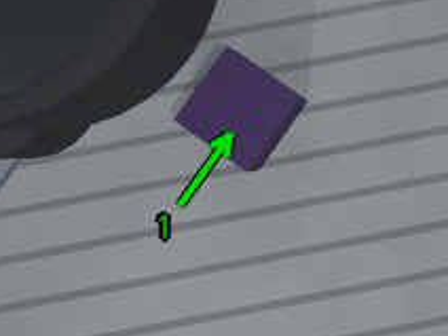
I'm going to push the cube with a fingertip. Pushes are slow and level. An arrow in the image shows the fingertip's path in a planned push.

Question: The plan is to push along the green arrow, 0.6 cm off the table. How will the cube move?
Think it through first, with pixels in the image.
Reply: The push goes from [181, 203] to [229, 135].
In the image, it goes mostly up.
The center of mass is at [243, 110].
The push's line passes through the center of mass.
Pushing up, through the center of mass, slides it with almost no turn.
Answer: It slides along with almost no turn.
